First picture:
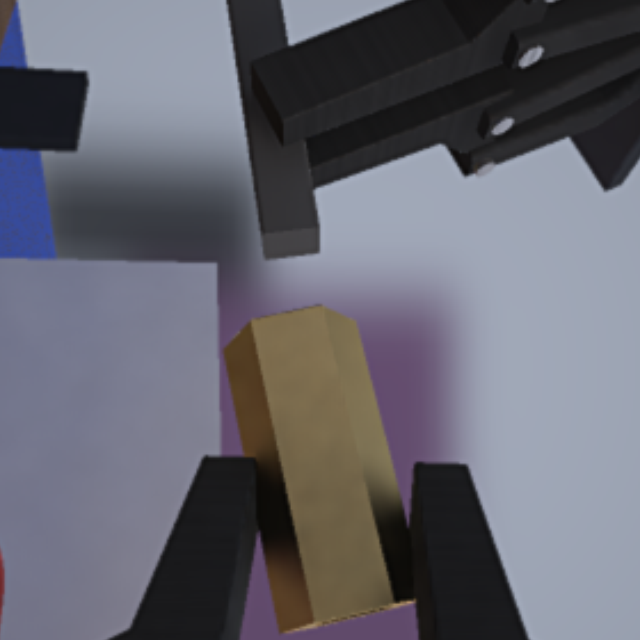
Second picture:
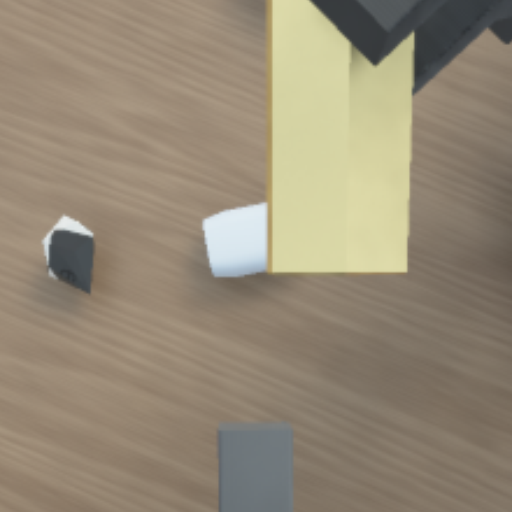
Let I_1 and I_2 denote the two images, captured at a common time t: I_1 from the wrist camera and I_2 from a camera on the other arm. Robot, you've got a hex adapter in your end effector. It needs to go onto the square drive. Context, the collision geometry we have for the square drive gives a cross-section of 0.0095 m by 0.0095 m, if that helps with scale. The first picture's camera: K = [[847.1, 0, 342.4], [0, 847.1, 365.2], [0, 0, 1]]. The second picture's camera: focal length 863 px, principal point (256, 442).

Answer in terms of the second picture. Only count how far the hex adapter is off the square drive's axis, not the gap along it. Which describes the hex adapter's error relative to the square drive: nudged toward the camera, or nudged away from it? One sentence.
It's nudged away from the camera.
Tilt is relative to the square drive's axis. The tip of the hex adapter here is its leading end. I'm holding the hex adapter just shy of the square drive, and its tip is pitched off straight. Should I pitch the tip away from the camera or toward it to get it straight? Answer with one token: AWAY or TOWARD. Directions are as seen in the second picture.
TOWARD
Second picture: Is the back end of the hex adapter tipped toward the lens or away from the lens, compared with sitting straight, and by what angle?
Toward the lens, 4°
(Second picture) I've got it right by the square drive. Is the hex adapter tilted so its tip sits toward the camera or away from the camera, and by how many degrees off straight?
Tip away from the camera, 4°
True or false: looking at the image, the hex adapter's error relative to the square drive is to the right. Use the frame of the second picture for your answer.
True
